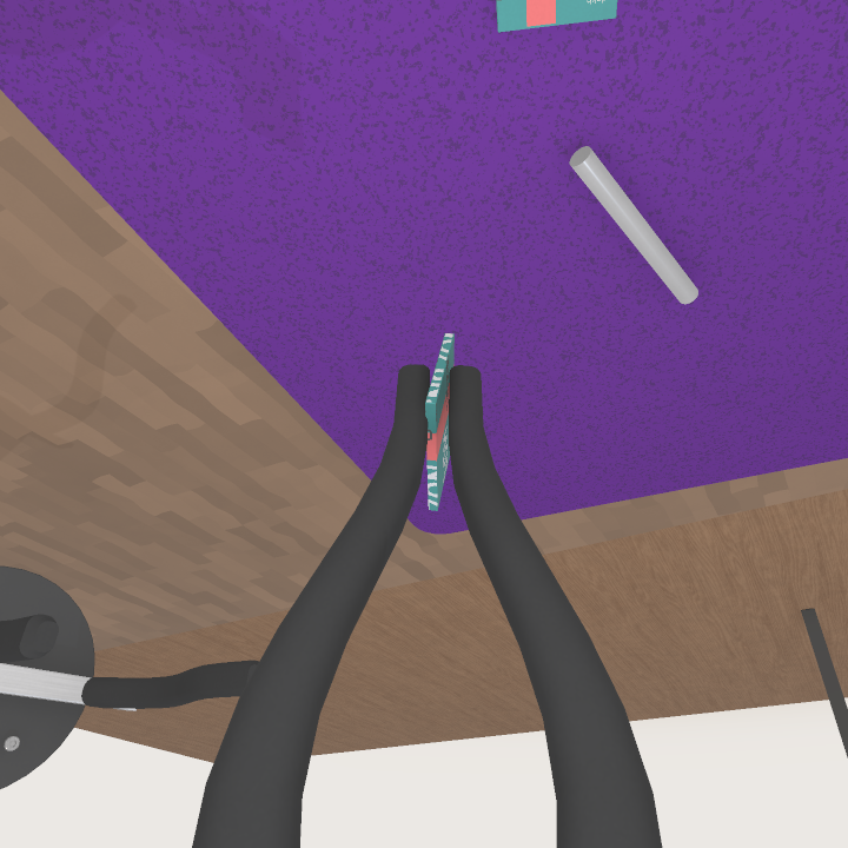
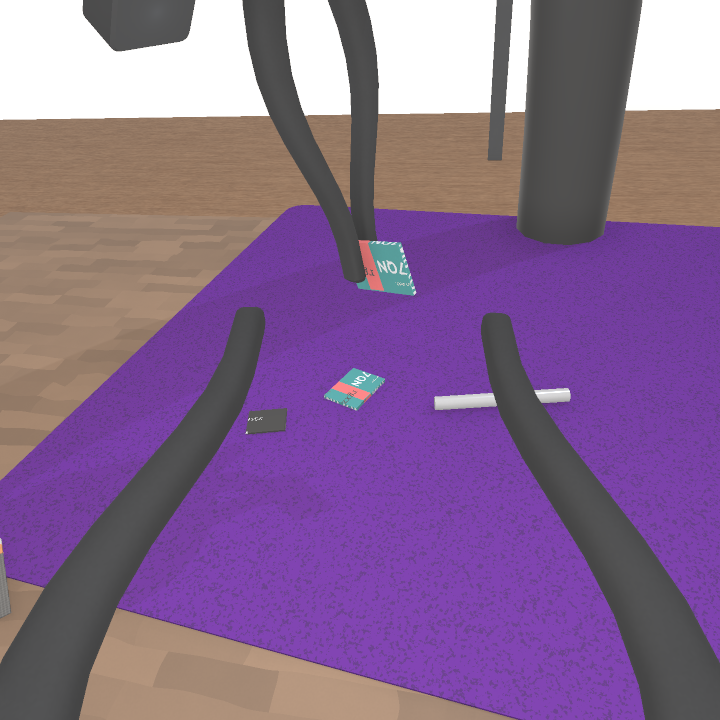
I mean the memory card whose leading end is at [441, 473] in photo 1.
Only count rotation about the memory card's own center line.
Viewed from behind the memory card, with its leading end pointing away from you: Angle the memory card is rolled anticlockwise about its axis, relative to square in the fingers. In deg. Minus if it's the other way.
-8.7
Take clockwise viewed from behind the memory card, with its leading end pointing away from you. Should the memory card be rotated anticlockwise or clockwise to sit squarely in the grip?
anticlockwise
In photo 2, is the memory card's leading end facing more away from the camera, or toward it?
toward
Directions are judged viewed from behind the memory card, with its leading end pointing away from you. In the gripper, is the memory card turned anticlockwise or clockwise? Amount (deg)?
clockwise, 8.7°
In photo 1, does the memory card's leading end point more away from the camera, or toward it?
away
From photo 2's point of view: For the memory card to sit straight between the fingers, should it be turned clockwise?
yes
